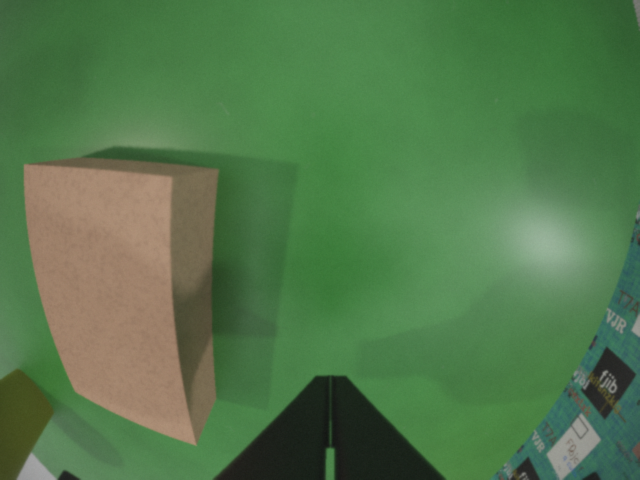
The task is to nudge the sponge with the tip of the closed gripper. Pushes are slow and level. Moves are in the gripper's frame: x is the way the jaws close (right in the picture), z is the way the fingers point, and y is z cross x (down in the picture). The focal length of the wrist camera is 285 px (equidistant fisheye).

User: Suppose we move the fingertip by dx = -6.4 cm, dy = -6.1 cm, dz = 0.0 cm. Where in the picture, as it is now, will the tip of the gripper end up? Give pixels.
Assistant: [116, 198]

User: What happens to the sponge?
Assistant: It slides, and turns counterclockwise by about 30° (seen from above).

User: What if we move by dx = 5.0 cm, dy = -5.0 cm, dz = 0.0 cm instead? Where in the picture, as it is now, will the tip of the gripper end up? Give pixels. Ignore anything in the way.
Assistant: [505, 229]
